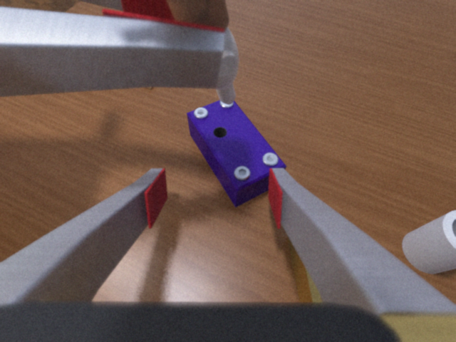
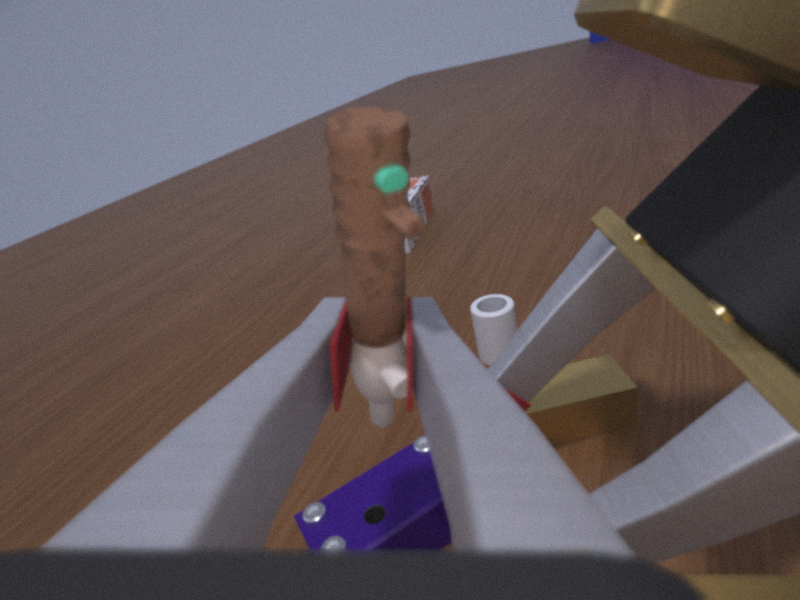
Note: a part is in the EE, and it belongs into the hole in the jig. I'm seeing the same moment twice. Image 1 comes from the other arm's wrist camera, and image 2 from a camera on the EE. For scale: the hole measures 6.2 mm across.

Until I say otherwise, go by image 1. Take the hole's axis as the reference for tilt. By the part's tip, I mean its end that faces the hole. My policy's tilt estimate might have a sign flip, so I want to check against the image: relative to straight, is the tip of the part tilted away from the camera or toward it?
The tip is tilted away from the camera.
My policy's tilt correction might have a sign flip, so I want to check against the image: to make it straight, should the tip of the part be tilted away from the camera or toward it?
The tip should be tilted toward the camera.
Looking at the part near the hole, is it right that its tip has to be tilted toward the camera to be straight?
Yes
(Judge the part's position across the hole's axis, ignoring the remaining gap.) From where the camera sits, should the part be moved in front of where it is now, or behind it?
behind
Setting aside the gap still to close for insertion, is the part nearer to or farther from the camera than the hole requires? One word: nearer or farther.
nearer
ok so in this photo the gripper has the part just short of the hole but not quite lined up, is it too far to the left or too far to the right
too far to the right
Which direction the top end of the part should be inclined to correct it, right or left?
It should be inclined to the right.
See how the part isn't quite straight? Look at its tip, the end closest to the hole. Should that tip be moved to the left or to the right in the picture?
Left
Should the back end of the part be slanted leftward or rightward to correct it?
It should be slanted rightward.
